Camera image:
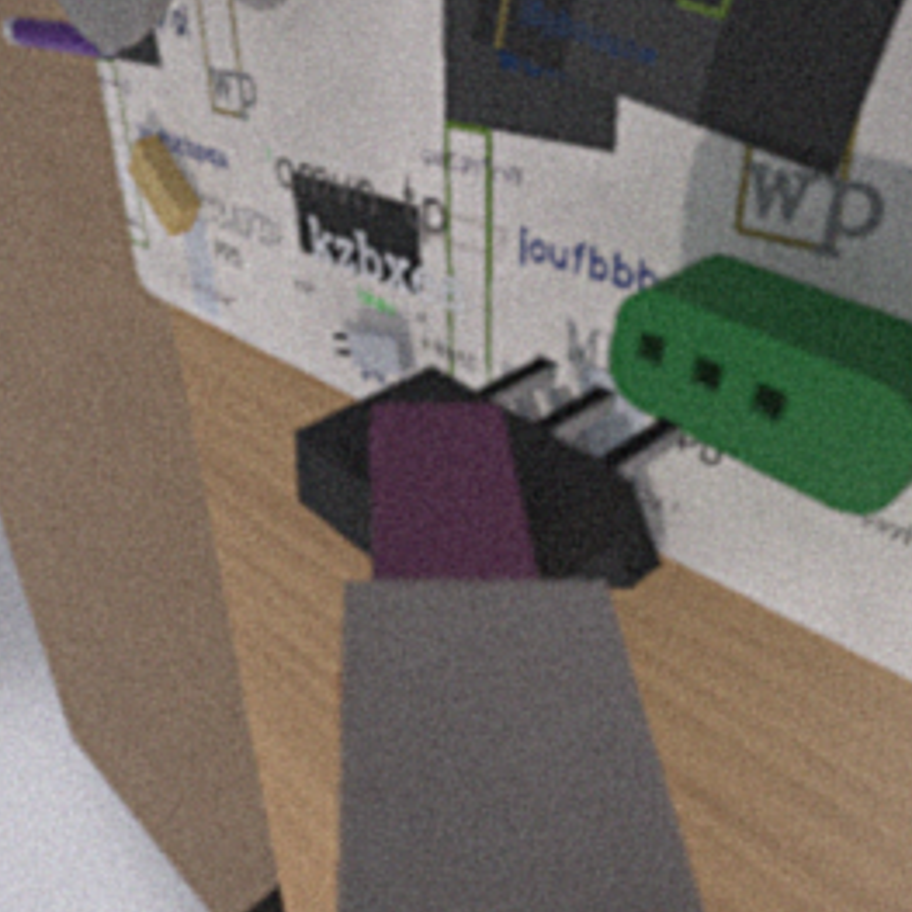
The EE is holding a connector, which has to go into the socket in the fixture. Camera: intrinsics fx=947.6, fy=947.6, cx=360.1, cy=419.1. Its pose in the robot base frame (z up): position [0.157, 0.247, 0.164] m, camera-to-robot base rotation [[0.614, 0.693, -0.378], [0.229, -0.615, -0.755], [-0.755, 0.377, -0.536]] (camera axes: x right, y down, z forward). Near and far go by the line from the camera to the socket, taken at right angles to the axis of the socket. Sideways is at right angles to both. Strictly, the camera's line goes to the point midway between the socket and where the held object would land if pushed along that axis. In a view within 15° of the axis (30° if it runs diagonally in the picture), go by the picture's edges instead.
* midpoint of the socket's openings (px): [706, 374]
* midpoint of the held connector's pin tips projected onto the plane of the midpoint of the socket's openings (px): [702, 340]
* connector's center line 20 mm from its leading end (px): [524, 446]
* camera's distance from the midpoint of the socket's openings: 18.1 cm
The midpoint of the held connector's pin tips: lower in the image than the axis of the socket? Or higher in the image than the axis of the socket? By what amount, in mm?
higher, 5.3 mm
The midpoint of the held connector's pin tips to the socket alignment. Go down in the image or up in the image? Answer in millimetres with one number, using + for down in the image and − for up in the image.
5.3
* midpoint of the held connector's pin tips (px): [606, 397]
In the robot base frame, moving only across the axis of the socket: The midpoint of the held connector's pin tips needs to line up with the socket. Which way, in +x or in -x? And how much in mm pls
+x, 4.1 mm
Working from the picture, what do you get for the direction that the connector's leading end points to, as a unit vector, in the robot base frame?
[0.00, 0.00, -1.00]
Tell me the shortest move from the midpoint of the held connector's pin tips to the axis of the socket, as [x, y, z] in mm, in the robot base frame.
[4.1, -4.8, 0.0]
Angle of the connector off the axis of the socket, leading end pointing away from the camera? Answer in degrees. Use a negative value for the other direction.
0
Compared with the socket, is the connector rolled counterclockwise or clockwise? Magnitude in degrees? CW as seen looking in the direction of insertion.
0 degrees
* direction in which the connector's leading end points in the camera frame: [0.76, -0.38, 0.54]
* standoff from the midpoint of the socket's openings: 27.6 mm
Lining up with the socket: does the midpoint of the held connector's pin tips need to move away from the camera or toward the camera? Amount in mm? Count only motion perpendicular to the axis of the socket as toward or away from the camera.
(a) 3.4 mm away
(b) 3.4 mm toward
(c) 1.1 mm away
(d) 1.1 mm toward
a
